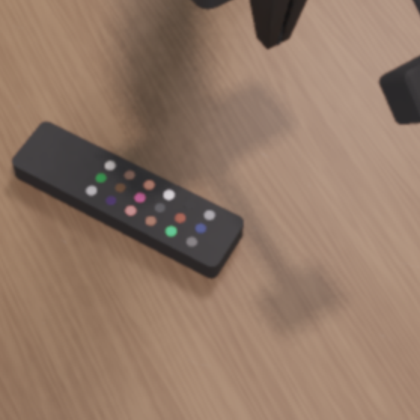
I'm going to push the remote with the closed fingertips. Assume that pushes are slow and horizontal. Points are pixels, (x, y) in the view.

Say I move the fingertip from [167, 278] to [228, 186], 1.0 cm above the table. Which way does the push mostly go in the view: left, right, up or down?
up

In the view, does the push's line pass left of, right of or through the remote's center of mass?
Right of it

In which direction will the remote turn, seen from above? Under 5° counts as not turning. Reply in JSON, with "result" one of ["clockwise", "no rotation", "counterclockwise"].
{"result": "counterclockwise"}
